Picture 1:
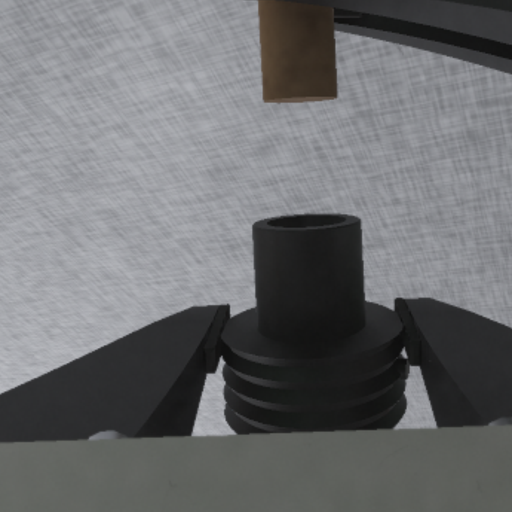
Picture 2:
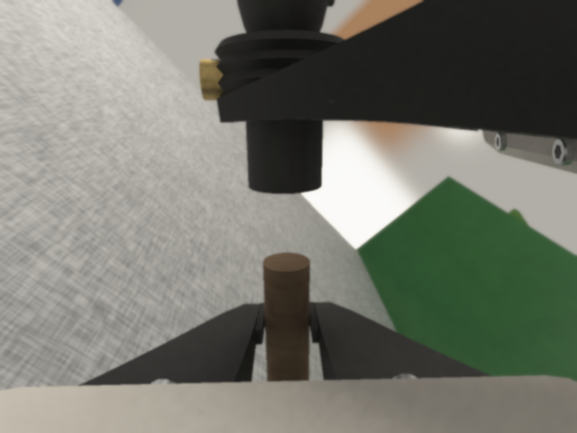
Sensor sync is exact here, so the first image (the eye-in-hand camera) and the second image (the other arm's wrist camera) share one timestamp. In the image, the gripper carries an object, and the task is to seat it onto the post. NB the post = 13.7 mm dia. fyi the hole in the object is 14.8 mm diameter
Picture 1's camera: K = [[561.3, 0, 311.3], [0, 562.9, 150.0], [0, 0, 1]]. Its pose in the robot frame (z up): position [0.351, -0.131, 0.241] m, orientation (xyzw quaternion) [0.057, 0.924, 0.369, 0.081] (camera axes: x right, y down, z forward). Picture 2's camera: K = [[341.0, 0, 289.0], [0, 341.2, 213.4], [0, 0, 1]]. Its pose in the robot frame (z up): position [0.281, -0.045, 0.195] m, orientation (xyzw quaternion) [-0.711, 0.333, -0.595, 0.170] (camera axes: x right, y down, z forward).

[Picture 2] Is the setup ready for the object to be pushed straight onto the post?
Yes. It's lined up and straight, so push it straight on.
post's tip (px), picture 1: (300, 100)
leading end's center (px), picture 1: (306, 220)
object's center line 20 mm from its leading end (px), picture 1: (311, 329)
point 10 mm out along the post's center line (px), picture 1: (303, 155)
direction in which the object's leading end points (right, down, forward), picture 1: [-0.05, -1.00, -0.02]
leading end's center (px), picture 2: (285, 186)
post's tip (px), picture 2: (286, 261)
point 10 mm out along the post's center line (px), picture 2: (285, 228)
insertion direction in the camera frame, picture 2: [0.01, 0.96, 0.27]
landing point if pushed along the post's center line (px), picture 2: (286, 261)
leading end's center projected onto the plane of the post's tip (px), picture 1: (300, 100)
